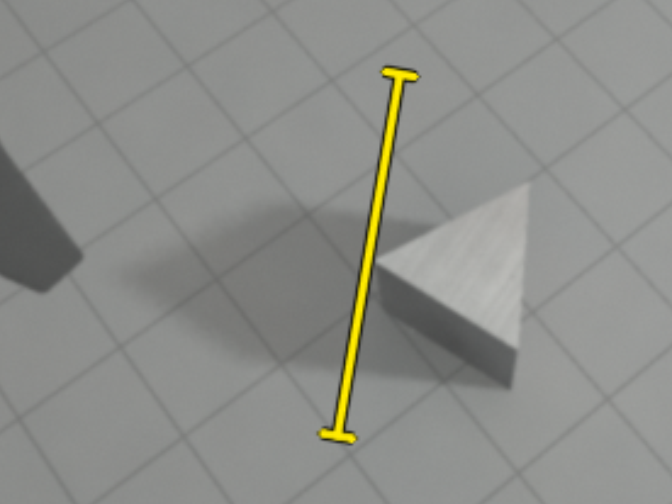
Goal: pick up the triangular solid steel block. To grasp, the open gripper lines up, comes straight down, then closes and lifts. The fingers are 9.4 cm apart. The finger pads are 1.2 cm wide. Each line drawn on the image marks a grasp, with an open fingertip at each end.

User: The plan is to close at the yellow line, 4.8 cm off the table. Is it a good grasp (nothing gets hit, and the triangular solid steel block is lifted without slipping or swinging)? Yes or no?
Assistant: No
